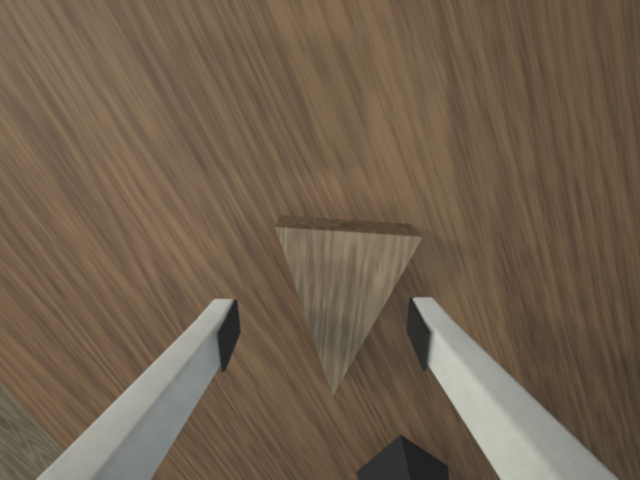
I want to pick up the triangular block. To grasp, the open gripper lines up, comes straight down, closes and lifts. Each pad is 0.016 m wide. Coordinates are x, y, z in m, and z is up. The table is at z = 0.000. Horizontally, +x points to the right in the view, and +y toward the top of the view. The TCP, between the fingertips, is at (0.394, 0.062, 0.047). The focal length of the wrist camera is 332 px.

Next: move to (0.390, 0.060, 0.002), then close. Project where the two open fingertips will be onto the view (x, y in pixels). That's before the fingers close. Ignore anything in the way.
(251, 275) and (381, 274)

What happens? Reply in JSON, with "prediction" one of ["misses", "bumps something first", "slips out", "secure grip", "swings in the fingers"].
{"prediction": "bumps something first"}
